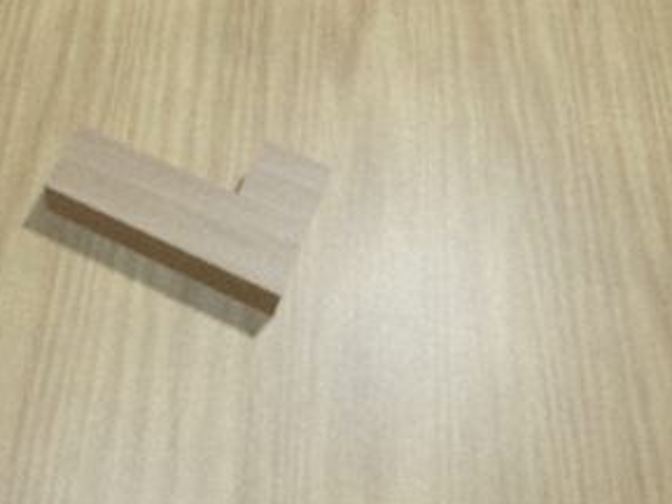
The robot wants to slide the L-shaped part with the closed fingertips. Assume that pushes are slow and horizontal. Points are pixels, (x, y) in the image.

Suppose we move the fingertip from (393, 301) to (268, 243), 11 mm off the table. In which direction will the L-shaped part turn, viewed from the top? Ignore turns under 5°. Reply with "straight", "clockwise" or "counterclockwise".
straight
